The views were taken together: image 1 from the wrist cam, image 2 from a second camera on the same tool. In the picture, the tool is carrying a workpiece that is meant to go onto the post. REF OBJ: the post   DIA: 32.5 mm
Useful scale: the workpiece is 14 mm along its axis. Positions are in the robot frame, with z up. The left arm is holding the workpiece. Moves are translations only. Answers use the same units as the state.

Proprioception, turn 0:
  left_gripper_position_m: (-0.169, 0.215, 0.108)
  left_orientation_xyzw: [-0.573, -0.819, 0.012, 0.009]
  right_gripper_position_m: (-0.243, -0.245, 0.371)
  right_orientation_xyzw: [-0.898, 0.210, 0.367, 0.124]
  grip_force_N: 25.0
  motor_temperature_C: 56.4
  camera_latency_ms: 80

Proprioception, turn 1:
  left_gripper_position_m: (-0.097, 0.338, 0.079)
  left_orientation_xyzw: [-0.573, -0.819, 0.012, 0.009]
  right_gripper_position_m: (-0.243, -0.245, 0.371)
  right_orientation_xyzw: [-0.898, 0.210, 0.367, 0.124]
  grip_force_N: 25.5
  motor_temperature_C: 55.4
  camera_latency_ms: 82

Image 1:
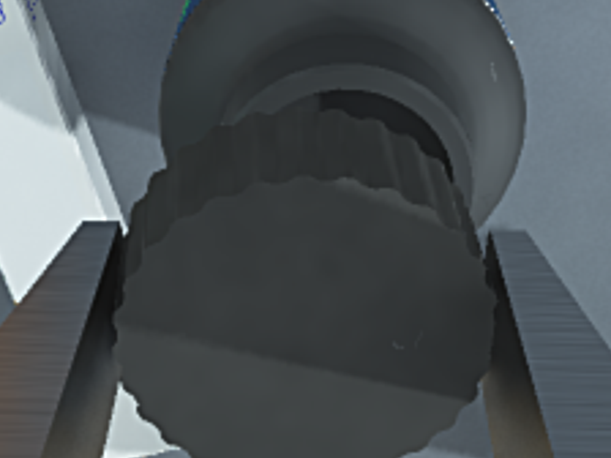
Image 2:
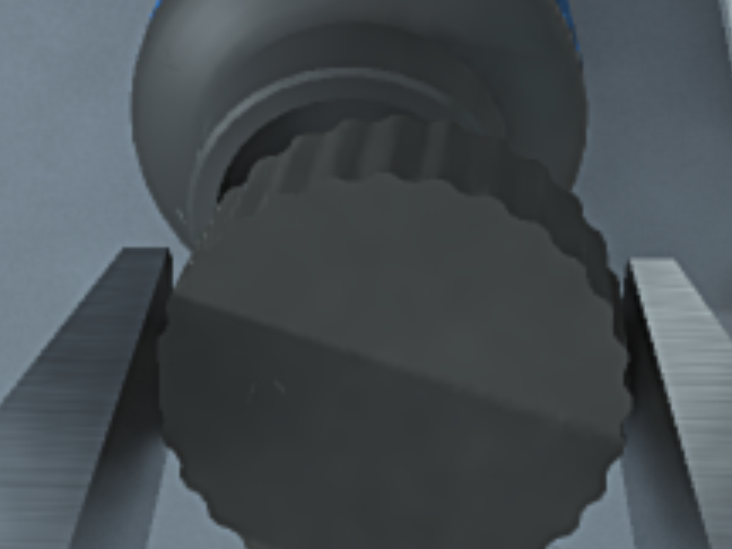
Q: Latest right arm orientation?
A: [-0.898, 0.210, 0.367, 0.124]

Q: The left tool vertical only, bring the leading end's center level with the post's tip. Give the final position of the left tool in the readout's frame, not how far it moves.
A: (-0.097, 0.338, 0.060)

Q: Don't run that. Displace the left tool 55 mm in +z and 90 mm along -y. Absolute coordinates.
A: (-0.097, 0.248, 0.134)
